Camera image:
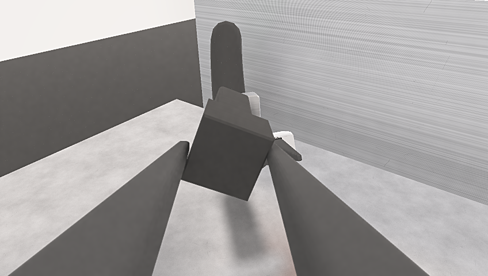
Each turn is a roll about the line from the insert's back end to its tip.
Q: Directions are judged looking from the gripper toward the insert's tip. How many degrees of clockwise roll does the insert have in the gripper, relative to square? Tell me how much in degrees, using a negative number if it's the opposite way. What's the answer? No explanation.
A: +19.2
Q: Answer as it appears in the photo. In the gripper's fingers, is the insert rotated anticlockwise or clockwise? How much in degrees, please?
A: 19.2° clockwise
